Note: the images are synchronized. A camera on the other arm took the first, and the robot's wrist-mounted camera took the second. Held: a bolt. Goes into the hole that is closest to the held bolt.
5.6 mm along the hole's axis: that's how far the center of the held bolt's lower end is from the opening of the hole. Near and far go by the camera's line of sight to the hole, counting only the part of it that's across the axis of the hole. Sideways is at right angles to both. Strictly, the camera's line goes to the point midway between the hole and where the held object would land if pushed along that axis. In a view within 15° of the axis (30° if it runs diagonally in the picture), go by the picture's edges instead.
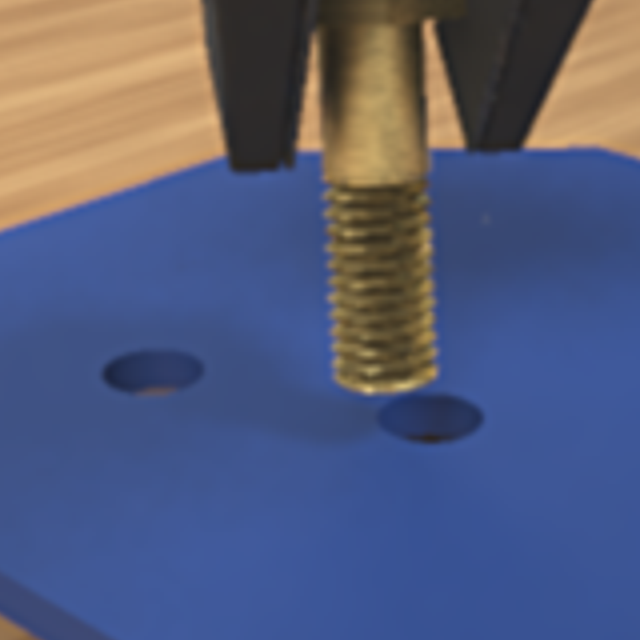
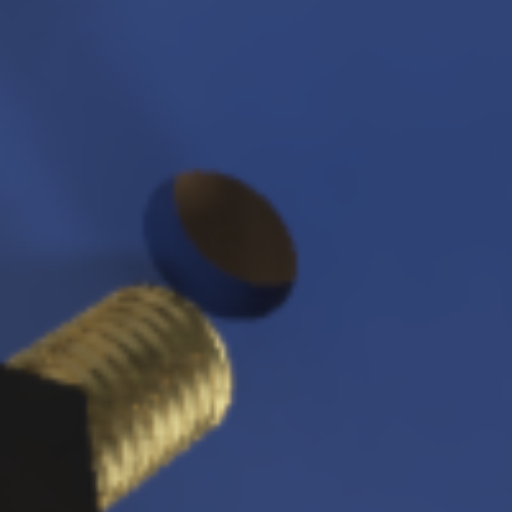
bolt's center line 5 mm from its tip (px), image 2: [120, 389]
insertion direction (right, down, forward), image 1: [-0.01, 0.89, 0.46]
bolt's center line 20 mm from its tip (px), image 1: [376, 168]
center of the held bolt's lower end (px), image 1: [385, 379]
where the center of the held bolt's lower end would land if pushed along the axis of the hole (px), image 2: [204, 312]
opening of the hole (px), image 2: [218, 246]
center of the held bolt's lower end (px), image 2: [167, 356]

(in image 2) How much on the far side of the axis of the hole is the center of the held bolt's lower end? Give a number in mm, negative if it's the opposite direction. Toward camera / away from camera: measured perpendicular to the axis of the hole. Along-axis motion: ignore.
5

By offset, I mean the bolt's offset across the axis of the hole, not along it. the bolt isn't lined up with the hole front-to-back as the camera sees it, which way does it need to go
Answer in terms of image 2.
forward, toward the camera
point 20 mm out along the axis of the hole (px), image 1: [432, 225]
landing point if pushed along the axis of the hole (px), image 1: [385, 431]
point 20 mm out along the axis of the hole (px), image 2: [71, 414]
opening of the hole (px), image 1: [430, 417]

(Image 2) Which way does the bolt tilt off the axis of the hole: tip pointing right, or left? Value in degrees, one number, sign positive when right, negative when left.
10
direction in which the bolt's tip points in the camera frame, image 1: [0.03, 0.95, 0.31]
